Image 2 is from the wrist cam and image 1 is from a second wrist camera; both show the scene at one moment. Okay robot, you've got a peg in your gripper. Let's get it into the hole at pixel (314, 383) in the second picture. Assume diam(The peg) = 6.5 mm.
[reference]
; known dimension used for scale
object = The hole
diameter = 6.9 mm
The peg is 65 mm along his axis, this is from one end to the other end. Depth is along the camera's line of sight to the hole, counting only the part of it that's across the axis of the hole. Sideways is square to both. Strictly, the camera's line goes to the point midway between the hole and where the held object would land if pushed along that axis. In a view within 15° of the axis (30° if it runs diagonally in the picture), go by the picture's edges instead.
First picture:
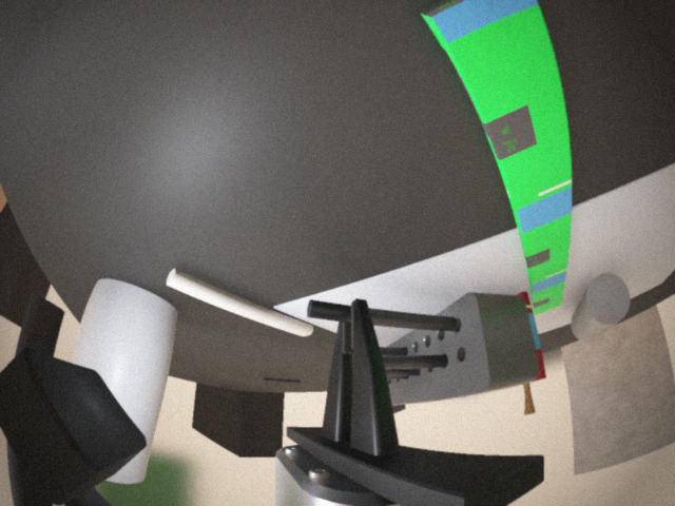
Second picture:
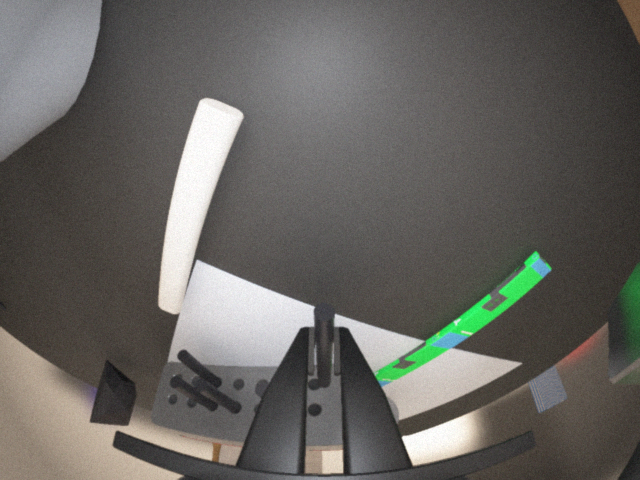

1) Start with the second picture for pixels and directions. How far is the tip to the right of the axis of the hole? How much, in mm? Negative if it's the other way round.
5.0
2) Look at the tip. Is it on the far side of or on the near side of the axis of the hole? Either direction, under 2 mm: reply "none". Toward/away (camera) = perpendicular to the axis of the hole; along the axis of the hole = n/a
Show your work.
The second picture: tip at [324, 382], hole at [314, 383]
The first picture: tip at [452, 324], hole at [456, 325]
Let g be the gap along the axis, d the offset away from the second picture's camera, and s the offset to the right in the second picture
s ≈ 5.0 mm
In the second picture it looks -1.6 mm out along the axis: 0.36 g + 0.93 d - 0.05 s = -1.6
In the first picture it looks 1.8 mm out along the axis: 0.81 g + 0.4 d - 0.43 s = 1.8
Solving: g = 6.9 mm, d = -4.1 mm
So: near side
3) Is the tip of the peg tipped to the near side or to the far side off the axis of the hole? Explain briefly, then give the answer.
Tip at [324, 382]
50 mm back along its center line: [324, 335]
If it were straight, that would be at [303, 335]
The difference has a component of 7.7 px to the near side
At about 2.5 px/mm, that's 7.7 / 2.5 = 3.1 mm
Its back end leans asin(3.1 / 50) = 4° that way, so its tip points to the far side
So: far side
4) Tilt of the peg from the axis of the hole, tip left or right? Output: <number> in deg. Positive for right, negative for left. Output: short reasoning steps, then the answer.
Tip at [324, 382]
50 mm back along its center line: [324, 335]
If it were straight, that would be at [303, 335]
The difference has a component of 18.6 px right
At about 2.92 px/mm, that's 18.6 / 2.92 = 6.4 mm
Its back end leans asin(6.4 / 50) = 7° that way, so its tip points left
So: -7
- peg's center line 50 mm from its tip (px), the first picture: [348, 313]
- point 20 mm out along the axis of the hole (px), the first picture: [420, 324]
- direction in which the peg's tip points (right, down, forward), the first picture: [0.93, 0.20, 0.30]
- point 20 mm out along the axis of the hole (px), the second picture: [306, 370]
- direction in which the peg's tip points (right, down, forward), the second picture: [0.00, 0.77, 0.63]
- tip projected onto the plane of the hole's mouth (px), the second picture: [326, 386]
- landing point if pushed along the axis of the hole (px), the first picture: [464, 324]
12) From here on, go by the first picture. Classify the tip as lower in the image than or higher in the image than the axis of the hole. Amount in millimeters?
higher, 0.4 mm
